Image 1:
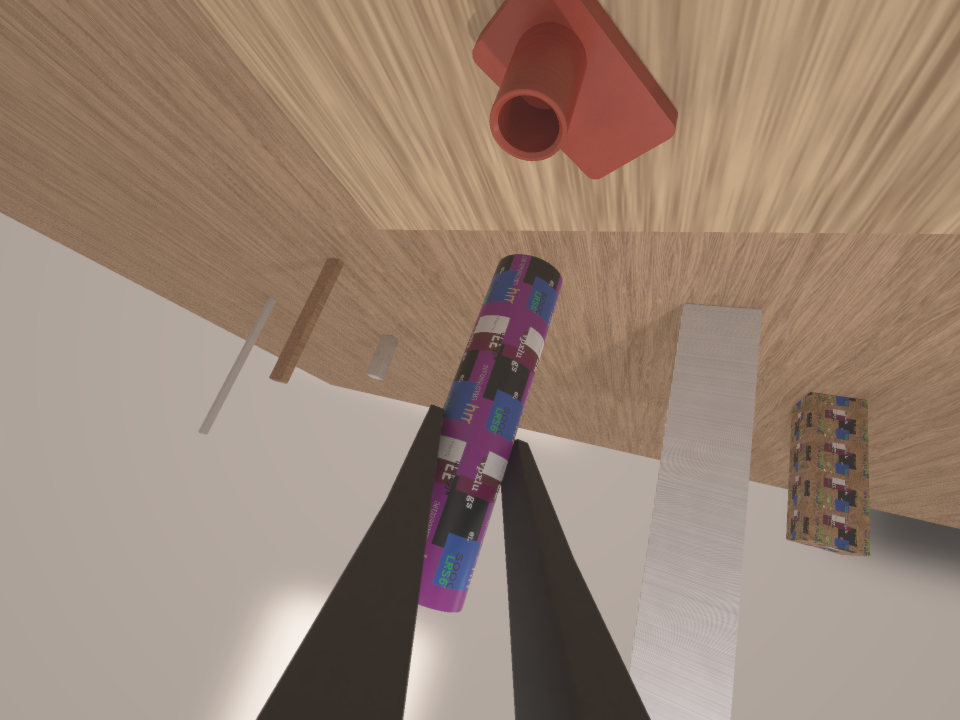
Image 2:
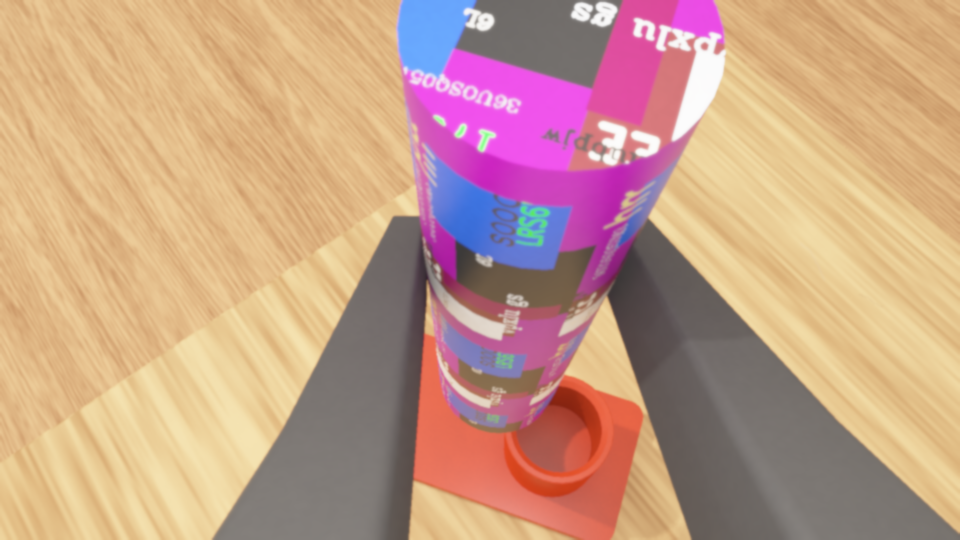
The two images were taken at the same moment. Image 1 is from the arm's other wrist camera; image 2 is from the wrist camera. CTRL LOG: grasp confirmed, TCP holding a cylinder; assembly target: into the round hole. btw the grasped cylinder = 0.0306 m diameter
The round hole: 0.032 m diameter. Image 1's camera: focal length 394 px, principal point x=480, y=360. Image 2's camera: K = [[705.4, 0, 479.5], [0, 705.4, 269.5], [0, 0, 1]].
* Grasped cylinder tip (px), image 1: x=529, y=276
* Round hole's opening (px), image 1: x=527, y=128
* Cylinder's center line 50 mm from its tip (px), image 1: x=495, y=375
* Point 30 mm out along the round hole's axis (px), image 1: x=511, y=174
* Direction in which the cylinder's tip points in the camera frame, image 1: [0.32, -0.89, 0.33]
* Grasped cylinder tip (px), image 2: x=497, y=375
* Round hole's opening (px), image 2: x=559, y=427
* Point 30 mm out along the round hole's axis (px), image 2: x=566, y=409
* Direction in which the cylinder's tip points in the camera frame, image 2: [-0.02, 0.38, 0.92]
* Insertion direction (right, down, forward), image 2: [0.02, 0.40, 0.92]
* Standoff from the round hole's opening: 78.7 mm
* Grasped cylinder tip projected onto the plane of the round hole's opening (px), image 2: x=497, y=431
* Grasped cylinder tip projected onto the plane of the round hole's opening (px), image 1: x=567, y=147
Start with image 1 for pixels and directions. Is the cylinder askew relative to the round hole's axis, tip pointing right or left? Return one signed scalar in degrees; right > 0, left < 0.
2
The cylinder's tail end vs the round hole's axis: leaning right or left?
Left
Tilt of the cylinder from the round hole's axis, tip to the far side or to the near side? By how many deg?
Far side, 1°
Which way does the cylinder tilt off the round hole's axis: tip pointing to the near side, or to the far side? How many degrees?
Far side, 1°
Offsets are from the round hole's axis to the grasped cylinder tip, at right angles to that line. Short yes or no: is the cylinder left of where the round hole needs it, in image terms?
No
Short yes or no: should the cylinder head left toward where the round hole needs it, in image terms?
Yes
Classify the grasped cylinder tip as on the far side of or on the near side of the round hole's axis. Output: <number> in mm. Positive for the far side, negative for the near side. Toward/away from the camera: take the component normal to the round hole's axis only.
3.1
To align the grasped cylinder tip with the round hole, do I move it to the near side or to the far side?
Near side
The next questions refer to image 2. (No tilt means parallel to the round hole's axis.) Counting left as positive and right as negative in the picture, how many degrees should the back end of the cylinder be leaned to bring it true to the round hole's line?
3°
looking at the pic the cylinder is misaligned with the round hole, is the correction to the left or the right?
to the right
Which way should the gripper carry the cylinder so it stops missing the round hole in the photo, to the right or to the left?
It should carry it to the right.
